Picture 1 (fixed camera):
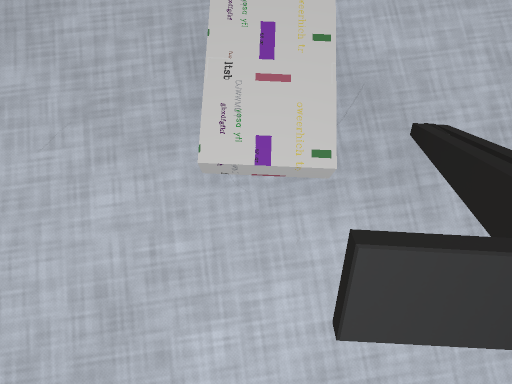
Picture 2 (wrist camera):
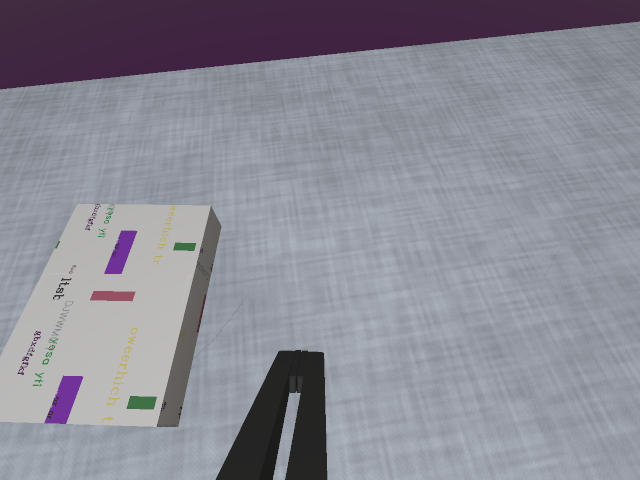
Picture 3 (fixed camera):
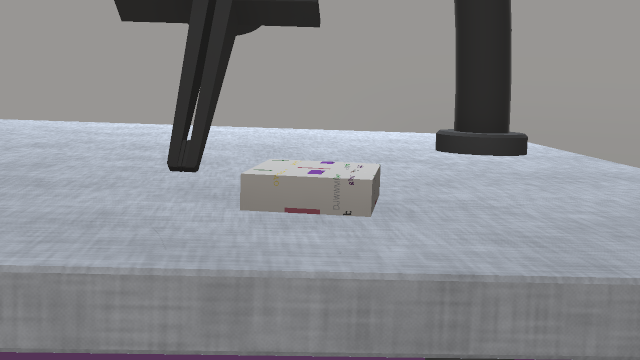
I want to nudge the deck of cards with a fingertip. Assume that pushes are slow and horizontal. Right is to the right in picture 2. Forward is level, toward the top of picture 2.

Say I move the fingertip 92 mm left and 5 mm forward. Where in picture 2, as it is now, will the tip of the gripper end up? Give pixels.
(69, 344)

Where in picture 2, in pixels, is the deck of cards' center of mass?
(122, 302)

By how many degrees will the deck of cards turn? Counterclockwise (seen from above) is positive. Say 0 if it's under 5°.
-43

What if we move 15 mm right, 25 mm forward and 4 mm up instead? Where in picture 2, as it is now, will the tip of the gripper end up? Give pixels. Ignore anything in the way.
(338, 291)

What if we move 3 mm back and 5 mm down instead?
(302, 367)
